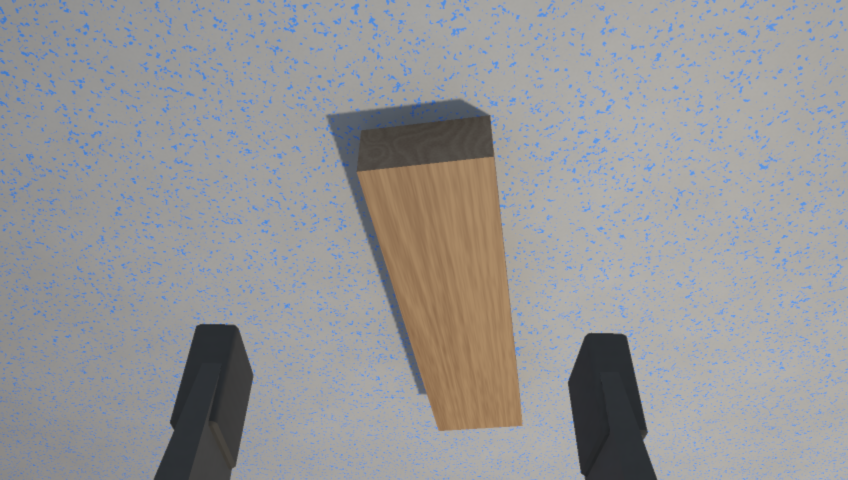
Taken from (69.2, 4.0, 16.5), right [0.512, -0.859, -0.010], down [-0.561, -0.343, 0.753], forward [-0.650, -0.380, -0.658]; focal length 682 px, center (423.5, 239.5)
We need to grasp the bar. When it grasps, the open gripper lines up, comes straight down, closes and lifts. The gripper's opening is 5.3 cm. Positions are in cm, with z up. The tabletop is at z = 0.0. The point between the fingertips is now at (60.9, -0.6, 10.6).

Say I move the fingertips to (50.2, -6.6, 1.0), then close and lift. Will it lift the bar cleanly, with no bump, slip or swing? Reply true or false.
false

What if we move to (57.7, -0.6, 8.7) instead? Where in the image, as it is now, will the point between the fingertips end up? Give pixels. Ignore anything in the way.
(337, 344)

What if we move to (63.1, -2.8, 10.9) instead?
(611, 345)

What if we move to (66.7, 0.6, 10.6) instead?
(593, 58)
